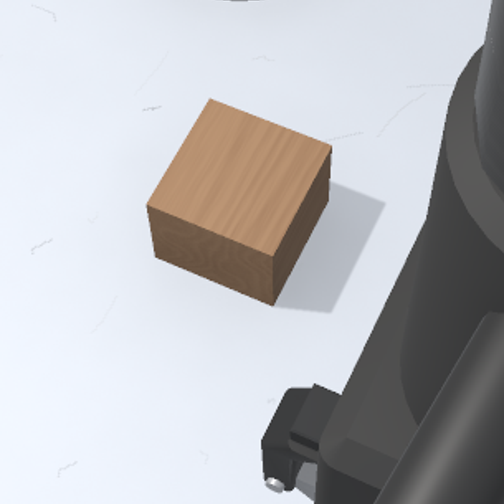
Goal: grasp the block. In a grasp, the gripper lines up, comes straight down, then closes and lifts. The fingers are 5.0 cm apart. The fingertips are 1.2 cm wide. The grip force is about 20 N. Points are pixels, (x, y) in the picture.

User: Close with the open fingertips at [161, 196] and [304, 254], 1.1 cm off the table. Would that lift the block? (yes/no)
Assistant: yes
